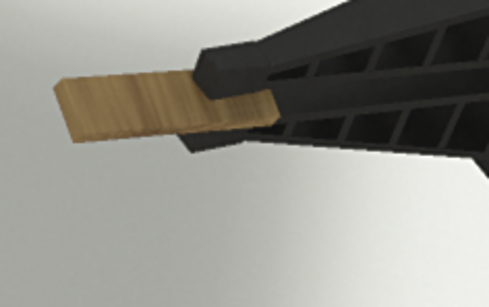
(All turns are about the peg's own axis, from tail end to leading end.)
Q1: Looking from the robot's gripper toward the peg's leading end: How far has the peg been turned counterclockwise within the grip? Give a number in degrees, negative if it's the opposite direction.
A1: 21

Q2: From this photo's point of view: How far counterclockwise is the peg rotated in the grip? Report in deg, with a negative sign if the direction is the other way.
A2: -21

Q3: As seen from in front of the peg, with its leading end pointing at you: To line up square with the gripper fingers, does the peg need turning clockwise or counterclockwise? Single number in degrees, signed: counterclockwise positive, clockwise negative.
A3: 21
